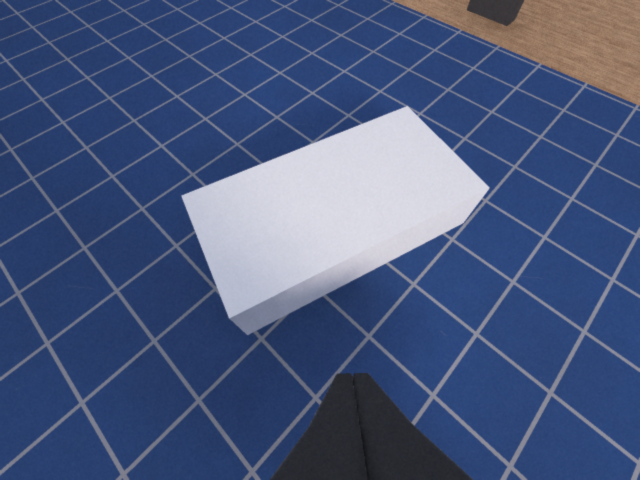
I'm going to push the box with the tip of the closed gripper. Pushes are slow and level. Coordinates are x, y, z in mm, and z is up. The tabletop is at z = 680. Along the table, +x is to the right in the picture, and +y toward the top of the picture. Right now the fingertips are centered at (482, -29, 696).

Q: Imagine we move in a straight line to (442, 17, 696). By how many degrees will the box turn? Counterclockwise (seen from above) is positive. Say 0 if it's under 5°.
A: -17

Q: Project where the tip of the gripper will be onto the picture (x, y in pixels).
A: (255, 270)
